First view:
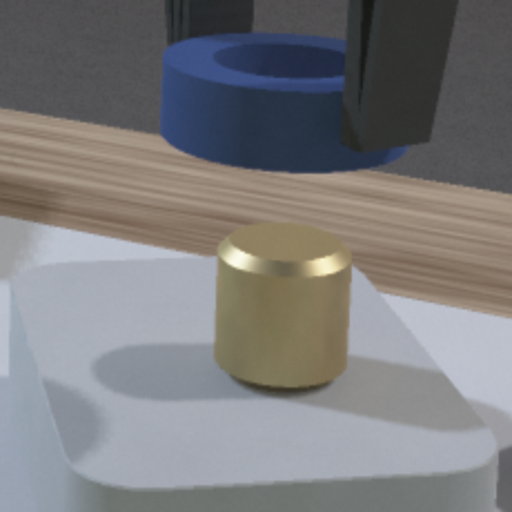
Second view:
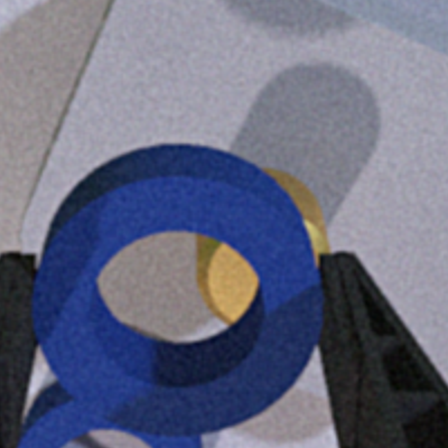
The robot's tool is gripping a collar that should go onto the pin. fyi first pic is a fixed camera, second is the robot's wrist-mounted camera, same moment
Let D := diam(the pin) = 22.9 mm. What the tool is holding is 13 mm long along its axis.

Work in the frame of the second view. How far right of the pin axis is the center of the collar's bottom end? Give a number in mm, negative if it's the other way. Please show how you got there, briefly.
Leading end at (177, 269), pin at (265, 278)
Gap along the axis ≈ 24.1 mm
Pushed straight on, it lands at (179, 206)
Its miss has a component of 82.3 px left
Scale that way ≈ 6.16 px/mm
Offset = 82.3 / 6.16 = 13.4 mm
=> -13.4
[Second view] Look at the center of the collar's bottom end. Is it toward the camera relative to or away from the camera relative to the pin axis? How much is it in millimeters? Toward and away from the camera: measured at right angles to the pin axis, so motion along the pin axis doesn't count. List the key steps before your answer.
The second view: leading end at (177, 269), pin at (265, 278)
The first view: leading end at (283, 137), pin at (285, 241)
Let g be the gap along the axis, d the offset away from the second view's camera, and s the offset to the right in the second view
s ≈ -13.4 mm
In the second view it looks -2.5 mm out along the axis: 0.43 g + 0.9 d + 0.07 s = -2.5
In the first view it looks 16.2 mm out along the axis: 0.94 g + 0.23 d + 0.26 s = 16.2
Solving: g = 24.2 mm, d = -13.3 mm
=> 13.3 mm toward
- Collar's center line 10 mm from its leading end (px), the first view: (286, 76)
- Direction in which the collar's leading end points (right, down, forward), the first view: [-0.03, 0.99, 0.17]
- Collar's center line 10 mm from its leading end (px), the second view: (177, 302)
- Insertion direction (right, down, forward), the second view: [0.01, -0.31, 0.95]
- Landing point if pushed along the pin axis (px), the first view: (277, 281)
